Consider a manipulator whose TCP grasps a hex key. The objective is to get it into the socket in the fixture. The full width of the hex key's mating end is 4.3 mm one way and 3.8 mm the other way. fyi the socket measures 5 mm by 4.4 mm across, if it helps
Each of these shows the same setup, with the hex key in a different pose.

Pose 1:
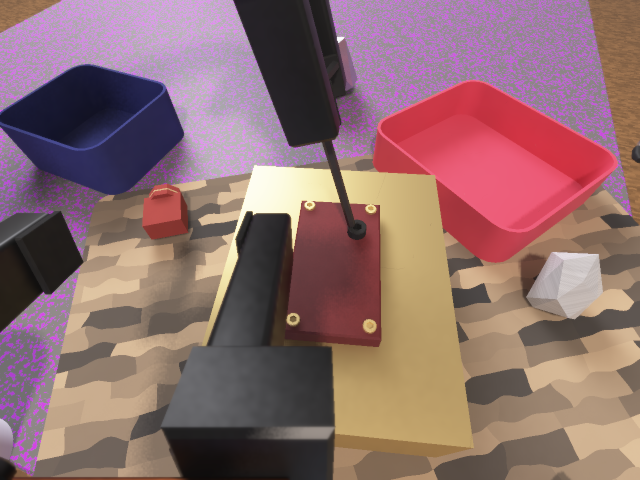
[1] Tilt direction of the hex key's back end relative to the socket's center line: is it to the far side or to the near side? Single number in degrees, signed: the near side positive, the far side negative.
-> -8
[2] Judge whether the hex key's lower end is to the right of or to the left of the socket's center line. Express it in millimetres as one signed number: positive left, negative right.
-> 3
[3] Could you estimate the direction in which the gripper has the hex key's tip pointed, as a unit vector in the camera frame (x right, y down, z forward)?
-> [0.28, 0.68, 0.68]
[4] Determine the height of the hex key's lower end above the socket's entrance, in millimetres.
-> 1 mm

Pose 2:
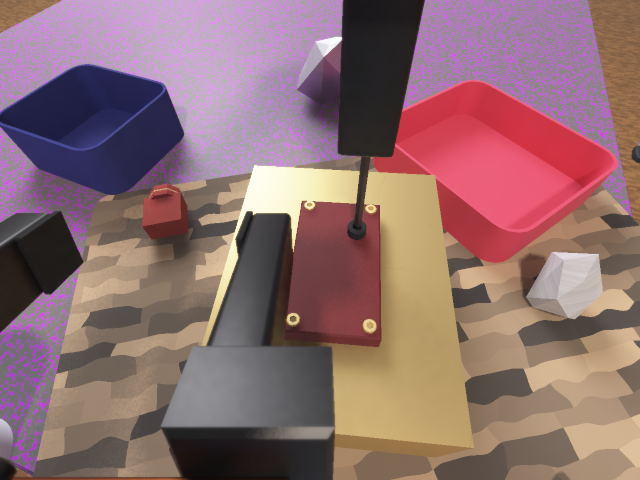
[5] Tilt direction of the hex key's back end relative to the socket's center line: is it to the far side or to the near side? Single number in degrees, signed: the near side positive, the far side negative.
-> 0
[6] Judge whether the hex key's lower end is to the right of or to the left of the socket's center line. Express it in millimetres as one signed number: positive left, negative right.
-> 0
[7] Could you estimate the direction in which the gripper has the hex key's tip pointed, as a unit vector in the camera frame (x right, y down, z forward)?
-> [0.01, 0.57, 0.82]
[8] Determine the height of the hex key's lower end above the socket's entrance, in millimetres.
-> 2 mm

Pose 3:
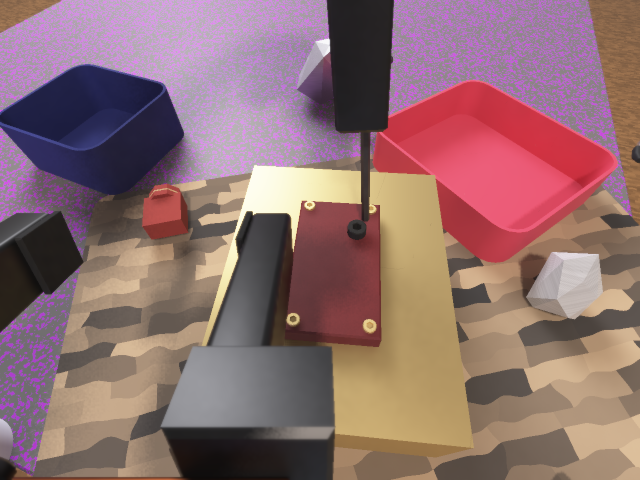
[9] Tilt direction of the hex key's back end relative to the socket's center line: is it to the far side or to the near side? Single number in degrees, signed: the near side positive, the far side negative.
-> -8
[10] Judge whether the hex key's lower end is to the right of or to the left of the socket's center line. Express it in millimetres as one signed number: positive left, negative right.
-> -4
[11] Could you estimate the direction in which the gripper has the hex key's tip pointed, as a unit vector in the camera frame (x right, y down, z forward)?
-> [0.10, 0.70, 0.71]
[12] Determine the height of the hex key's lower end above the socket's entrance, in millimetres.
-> 0 mm

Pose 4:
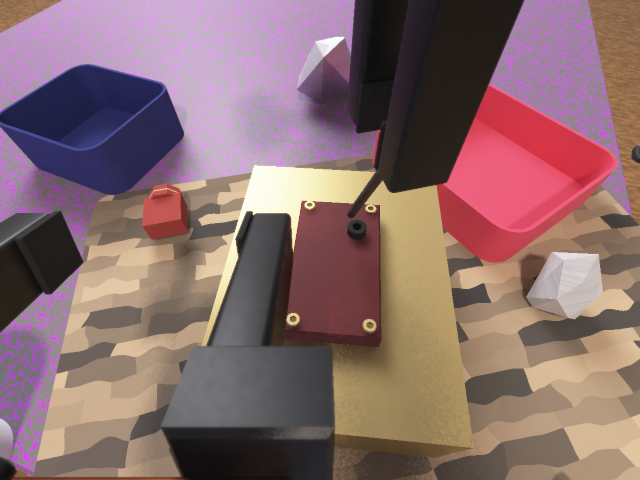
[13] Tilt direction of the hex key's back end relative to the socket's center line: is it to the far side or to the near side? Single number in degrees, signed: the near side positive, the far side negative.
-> 15
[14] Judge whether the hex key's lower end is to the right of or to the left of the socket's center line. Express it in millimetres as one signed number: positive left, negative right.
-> 4
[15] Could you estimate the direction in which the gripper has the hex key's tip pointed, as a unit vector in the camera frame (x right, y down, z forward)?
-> [-0.20, 0.30, 0.93]
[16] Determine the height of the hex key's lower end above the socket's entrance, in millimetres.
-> 11 mm

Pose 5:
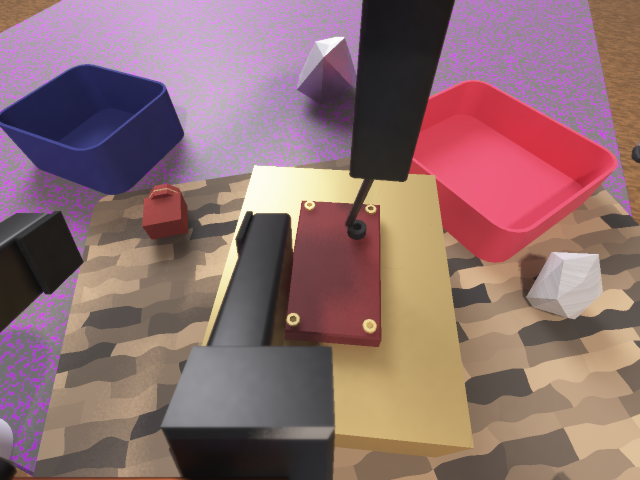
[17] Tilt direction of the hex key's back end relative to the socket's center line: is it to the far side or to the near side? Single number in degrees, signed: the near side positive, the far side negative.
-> 8
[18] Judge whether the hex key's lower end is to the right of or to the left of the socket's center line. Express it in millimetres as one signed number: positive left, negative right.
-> 5
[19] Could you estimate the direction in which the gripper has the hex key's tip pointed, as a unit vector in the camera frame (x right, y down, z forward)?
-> [-0.14, 0.43, 0.89]
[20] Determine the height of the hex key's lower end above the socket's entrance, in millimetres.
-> 1 mm

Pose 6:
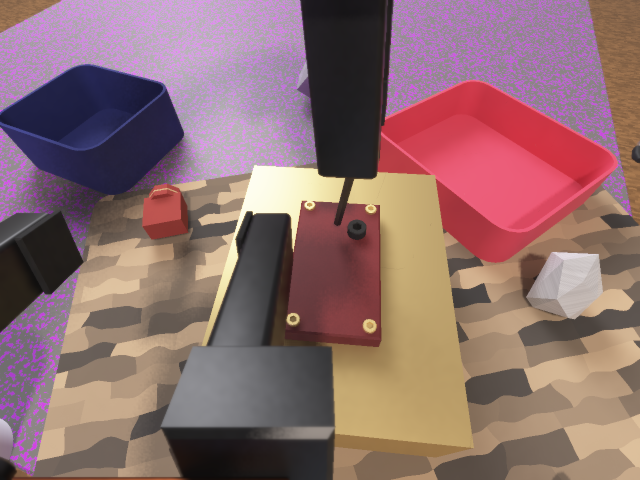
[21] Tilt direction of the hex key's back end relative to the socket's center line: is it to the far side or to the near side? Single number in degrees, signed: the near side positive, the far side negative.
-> 10
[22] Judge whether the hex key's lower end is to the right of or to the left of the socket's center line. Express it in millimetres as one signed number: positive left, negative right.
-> 11
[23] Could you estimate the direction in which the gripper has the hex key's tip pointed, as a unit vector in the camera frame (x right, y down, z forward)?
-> [-0.08, 0.41, 0.91]
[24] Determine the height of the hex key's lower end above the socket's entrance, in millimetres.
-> 2 mm

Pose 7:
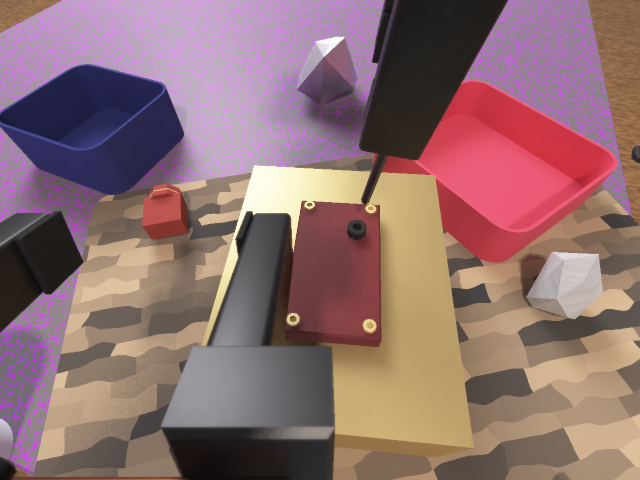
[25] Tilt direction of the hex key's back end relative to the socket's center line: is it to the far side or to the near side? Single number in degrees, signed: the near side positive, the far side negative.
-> 13
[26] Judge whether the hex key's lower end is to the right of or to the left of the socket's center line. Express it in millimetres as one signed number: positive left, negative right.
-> -2
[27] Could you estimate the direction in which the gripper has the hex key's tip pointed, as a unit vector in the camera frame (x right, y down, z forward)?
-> [-0.06, 0.36, 0.93]
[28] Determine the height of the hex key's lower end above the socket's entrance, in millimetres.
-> 15 mm

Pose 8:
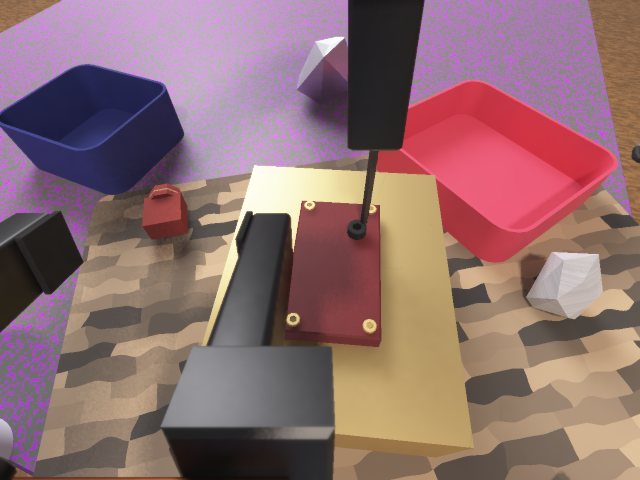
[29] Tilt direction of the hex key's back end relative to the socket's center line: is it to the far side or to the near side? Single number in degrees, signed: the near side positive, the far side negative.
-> -1
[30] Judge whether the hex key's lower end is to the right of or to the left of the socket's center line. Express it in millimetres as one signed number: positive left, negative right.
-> -3
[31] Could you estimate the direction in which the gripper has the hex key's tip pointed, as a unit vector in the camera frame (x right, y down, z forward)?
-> [0.01, 0.59, 0.81]
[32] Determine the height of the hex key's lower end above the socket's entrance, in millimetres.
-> 0 mm
